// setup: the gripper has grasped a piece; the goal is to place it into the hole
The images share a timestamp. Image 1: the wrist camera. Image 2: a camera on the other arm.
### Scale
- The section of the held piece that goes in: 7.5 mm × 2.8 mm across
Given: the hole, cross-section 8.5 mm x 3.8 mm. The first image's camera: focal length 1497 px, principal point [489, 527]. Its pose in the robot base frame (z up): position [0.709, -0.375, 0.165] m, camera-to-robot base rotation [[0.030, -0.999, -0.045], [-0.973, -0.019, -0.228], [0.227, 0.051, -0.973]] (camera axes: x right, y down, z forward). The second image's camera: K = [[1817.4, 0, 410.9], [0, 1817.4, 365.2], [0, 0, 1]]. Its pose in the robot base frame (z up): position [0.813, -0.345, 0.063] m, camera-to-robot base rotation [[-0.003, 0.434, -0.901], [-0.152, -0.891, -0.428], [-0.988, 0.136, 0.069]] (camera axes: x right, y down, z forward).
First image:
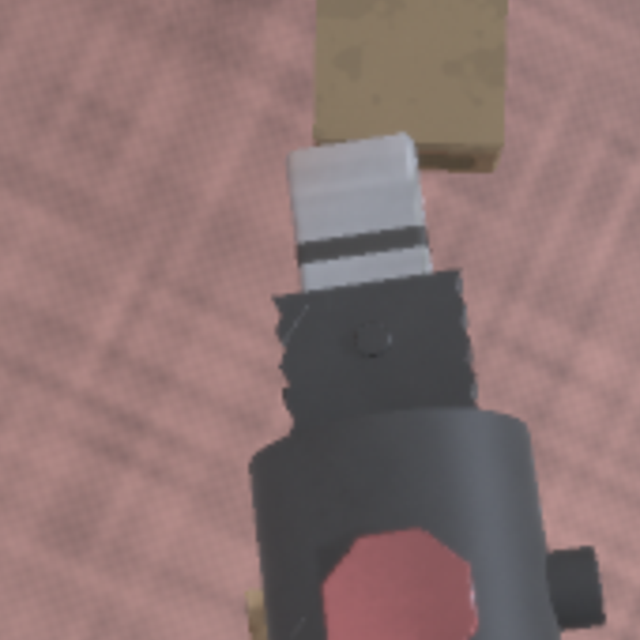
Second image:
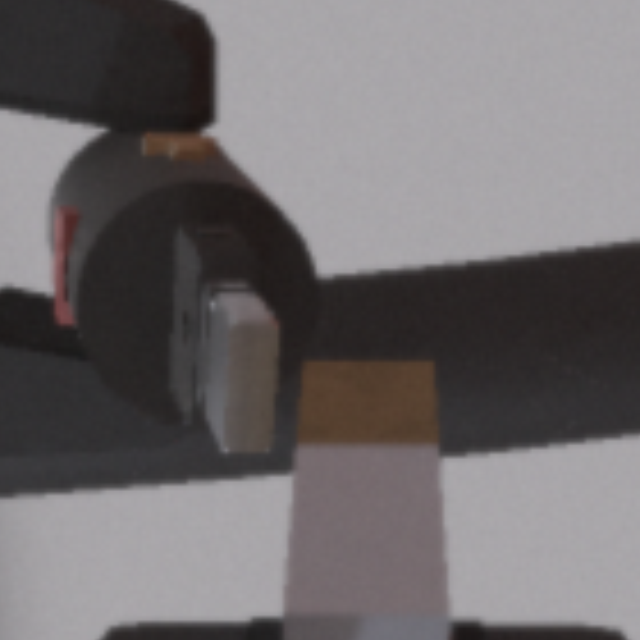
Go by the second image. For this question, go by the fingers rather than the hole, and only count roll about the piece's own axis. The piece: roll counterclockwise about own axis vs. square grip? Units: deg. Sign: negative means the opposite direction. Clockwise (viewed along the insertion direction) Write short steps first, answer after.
Across its tip, its midline runs from [224, 388] to [277, 388]
Square in the fingers, that would run from [224, 390] to [277, 386]
So it's rolled about 4° counterclockwise
Final answer: 4
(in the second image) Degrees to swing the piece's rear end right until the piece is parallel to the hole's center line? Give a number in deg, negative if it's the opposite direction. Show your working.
Tip at [251, 388]
50 mm back along its center line: [137, 202]
If it were straight, that would be at [291, 103]
The difference has a component of 147.2 px left
At about 12.89 px/mm, that's 147.2 / 12.89 = 11.4 mm
Its rear end leans asin(11.4 / 50) = 13° that way, so its tip points right
Final answer: 13
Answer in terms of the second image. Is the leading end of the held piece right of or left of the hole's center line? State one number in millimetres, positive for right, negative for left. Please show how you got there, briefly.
Tip at [251, 388], hole at [367, 454]
Gap along the axis ≈ 1.0 mm
Pushed straight in, it lands at [249, 396]
Its miss has a component of 121.9 px left
Scale that way ≈ 18.98 px/mm
Offset = 121.9 / 18.98 = 6.4 mm
Final answer: -6.4
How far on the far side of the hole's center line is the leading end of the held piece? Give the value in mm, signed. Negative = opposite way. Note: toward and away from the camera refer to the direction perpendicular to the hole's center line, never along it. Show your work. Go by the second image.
The second image: tip at [251, 388], hole at [367, 454]
The first image: tip at [350, 152], hole at [408, 160]
Let g be the gap along the axis, d the offset away from the second image's camera, and s the offset to the right in the second image
s ≈ -6.4 mm
In the second image it looks 3.4 mm out along the axis: 0.47 g - 0.88 d - 0.06 s = 3.4
In the first image it looks -0.3 mm out along the axis: 0.98 g - 0.01 d + 0.21 s = -0.3
Solving: g = 1.0 mm, d = -2.9 mm
Final answer: -2.9
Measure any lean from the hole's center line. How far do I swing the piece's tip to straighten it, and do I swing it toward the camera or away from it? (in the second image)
10°, away from the camera
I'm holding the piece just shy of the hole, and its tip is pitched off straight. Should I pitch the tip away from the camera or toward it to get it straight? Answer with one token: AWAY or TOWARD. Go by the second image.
AWAY
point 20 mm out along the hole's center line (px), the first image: [400, 483]
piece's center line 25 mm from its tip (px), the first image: [406, 574]
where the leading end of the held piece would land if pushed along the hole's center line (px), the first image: [350, 135]
